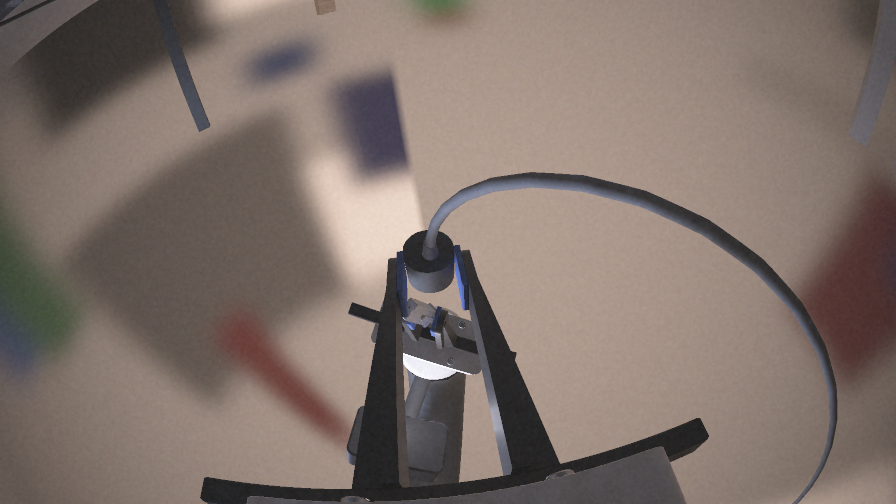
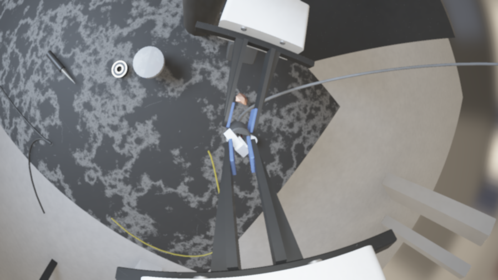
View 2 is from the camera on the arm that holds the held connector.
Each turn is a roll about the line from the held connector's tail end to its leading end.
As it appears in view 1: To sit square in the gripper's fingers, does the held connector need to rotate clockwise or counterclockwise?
Counterclockwise

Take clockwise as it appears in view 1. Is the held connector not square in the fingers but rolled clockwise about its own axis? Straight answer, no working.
Yes

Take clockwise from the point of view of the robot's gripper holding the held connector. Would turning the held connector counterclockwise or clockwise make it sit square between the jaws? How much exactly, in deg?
Clockwise, 26°
